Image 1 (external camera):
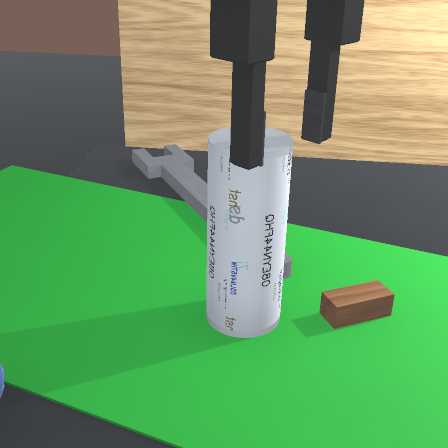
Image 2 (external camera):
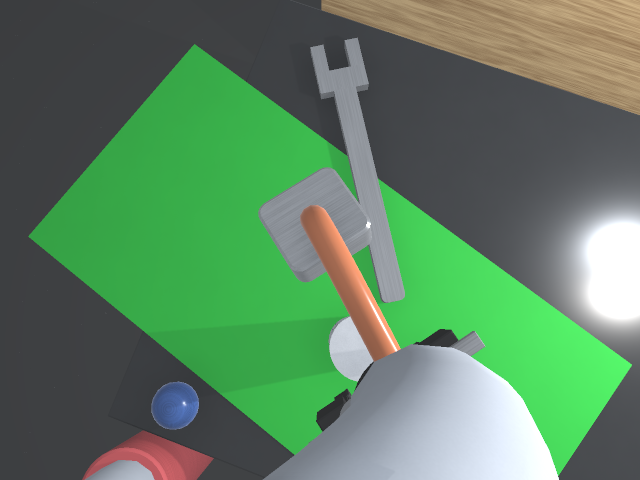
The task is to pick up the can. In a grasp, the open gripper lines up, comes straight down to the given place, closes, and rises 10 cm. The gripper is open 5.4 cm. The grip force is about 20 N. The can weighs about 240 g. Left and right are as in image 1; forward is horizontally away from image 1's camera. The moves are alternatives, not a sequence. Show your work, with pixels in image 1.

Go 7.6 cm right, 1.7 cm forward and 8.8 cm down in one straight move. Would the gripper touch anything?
Path of the gripper's tip: (283, 151) to (383, 266)
Height above the table: 13.2 cm to 4.4 cm
Nothing is in the way.
Answer: No.

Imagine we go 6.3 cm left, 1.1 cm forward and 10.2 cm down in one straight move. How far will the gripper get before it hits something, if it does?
Path of the gripper's tip: (283, 151) to (180, 284)
Height above the table: 13.2 cm to 3.0 cm
After 1.3 cm, a finger hits the can at (290, 135).
Answer: About 1.3 cm
